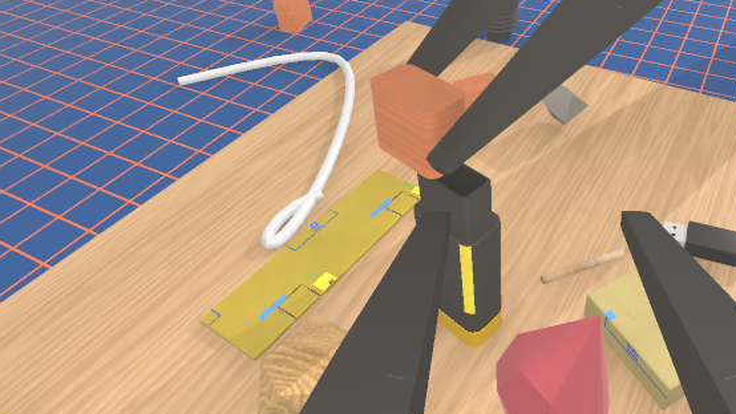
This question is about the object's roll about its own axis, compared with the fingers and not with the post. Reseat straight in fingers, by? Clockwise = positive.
+19°
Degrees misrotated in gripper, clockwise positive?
-19°
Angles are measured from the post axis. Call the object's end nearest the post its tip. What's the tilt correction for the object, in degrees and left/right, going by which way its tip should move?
2° right
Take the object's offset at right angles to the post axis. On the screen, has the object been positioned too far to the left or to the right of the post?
It has been positioned too far to the left.
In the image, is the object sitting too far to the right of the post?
No
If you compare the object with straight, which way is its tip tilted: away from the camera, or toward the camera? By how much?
Toward the camera, 2 degrees
